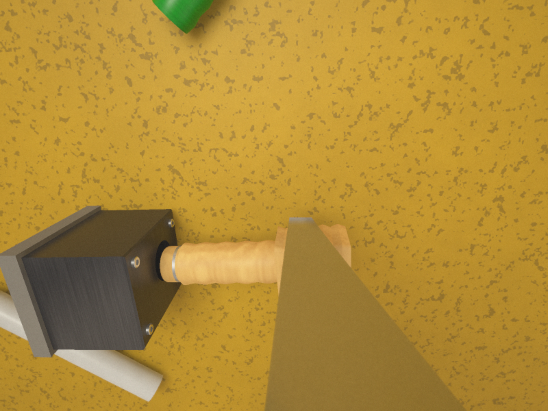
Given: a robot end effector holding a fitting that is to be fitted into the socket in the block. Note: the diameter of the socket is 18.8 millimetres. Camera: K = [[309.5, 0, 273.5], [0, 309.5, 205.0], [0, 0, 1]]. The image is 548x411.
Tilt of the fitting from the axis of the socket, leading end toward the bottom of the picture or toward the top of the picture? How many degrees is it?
Down, 0.8°
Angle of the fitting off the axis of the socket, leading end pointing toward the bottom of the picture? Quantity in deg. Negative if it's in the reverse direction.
0.8
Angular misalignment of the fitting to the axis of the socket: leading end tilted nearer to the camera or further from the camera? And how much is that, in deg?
Further, 3.8°
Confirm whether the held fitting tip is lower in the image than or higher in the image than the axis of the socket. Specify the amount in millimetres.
Lower, 1.8 mm
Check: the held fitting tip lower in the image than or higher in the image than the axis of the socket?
Lower
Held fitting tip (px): [168, 264]
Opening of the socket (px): [164, 260]
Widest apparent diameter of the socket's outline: 41 px
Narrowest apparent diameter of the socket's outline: 16 px
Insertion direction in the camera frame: [-1.00, 0.02, 0.05]
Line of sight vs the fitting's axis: 64.3°
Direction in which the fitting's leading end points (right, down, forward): [-0.99, 0.05, 0.12]
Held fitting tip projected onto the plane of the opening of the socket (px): [163, 264]
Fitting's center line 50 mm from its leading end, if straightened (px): [275, 262]
